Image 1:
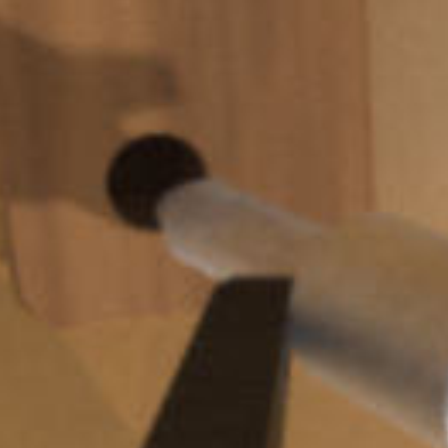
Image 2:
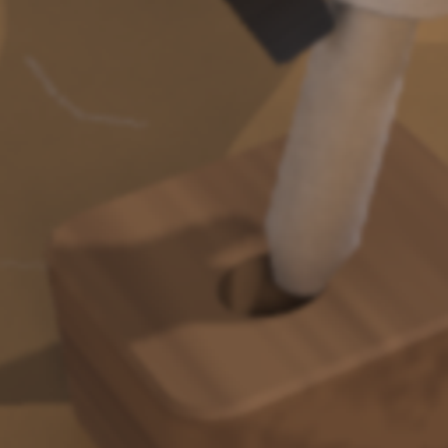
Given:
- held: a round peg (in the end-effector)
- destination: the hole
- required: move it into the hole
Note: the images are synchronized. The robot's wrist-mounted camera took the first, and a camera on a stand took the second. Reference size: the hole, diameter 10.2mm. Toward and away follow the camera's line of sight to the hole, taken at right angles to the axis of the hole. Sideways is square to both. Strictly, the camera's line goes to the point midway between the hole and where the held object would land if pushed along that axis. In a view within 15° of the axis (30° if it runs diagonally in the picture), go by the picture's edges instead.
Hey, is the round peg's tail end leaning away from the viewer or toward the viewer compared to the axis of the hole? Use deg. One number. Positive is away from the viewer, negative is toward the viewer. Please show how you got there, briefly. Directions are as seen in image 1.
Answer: Leading end at [176, 208]
30 mm back along its center line: [358, 297]
If it were straight, that would be at [235, 310]
The difference has a component of 60.5 px away from the viewer
At about 11.03 px/mm, that's 60.5 / 11.03 = 5.5 mm
Its tail end leans asin(5.5 / 30) = 11° that way, so its leading end points toward the viewer
Answer: 11

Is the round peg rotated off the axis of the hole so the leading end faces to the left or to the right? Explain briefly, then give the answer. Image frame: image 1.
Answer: Leading end at [176, 208]
30 mm back along its center line: [358, 297]
If it were straight, that would be at [235, 310]
The difference has a component of 115.3 px to the right
At about 12.1 px/mm, that's 115.3 / 12.1 = 9.5 mm
Its tail end leans asin(9.5 / 30) = 18° that way, so its leading end points to the left
Answer: Left

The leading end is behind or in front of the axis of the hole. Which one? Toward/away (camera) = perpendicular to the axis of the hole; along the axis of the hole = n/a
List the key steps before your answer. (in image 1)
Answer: Image 1: leading end at [176, 208], hole at [157, 182]
Image 2: leading end at [298, 283], hole at [272, 283]
Let g be the gap along the axis, d the offset away from image 1's camera, and s the offset to the right in image 1
s ≈ 0.3 mm
In image 1 it looks 3.1 mm out along the axis: 0.29 g + 0.96 d = 3.1
In image 2 it looks -0.3 mm out along the axis: 0.82 g - 0.41 d + 0.4 s = -0.3
Solving: g = 1.0 mm, d = 2.9 mm
Answer: Behind

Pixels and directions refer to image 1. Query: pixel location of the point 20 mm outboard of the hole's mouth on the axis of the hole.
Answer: [191, 241]

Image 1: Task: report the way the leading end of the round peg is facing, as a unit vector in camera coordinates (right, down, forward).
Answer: [-0.65, -0.30, 0.70]

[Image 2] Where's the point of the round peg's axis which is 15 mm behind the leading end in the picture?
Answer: [337, 136]

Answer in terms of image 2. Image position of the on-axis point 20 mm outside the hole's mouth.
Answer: [245, 98]

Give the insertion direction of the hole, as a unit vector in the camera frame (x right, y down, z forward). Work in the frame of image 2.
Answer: [0.07, 0.90, 0.43]

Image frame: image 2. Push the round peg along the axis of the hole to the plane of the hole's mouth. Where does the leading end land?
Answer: [299, 291]

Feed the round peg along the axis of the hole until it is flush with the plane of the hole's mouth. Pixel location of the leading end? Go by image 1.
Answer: [174, 206]

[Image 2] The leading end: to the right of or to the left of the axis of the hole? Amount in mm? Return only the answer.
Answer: 2.3 mm right

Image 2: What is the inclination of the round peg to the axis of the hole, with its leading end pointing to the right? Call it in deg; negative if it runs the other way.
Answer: -21
